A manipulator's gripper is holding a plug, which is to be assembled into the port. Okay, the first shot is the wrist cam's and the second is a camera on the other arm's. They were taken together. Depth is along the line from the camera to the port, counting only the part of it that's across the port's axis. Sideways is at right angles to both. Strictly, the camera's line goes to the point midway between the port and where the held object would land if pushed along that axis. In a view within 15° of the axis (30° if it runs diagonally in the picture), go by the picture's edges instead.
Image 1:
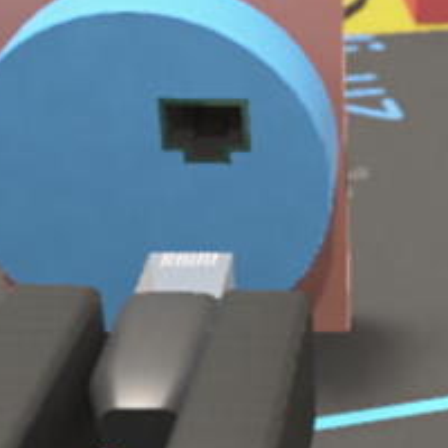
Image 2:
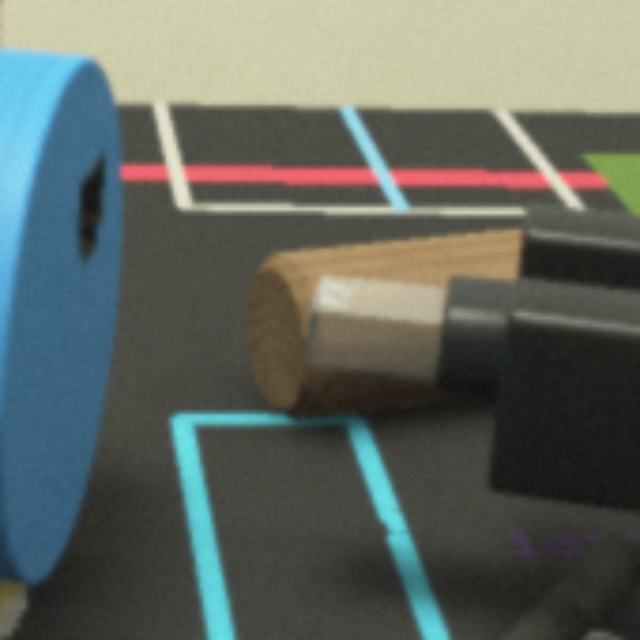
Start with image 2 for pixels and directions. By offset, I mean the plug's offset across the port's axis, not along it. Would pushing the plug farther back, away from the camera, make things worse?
Yes
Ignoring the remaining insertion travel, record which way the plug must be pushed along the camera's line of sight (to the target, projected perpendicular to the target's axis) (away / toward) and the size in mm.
Toward, 6 mm
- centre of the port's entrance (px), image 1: (204,125)
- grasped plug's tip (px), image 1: (193,271)
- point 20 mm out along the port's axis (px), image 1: (184,178)
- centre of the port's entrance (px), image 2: (91,203)
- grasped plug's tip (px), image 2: (313,318)
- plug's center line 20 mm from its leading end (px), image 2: (486,337)
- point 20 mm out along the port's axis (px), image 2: (261,220)
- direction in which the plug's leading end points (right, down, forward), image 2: [-0.98, -0.11, 0.17]
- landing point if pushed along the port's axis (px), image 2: (90,293)
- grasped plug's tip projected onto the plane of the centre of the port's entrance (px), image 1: (218,191)
